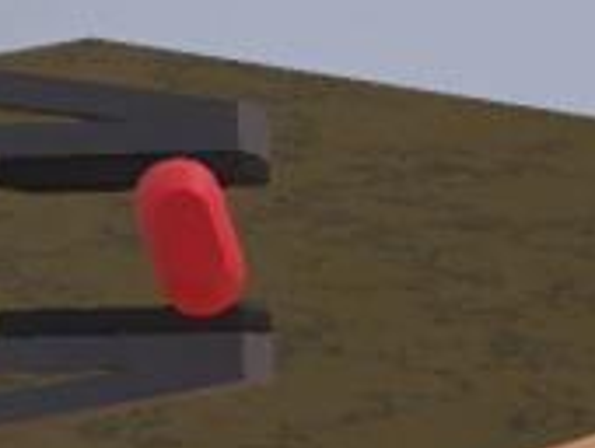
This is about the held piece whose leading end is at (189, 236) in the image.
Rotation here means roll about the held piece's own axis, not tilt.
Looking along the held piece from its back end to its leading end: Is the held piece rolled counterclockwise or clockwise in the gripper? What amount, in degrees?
Clockwise, 17 deg

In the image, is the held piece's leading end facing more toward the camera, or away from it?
Toward

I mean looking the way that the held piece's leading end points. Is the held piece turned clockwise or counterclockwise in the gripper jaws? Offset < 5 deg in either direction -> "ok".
Clockwise
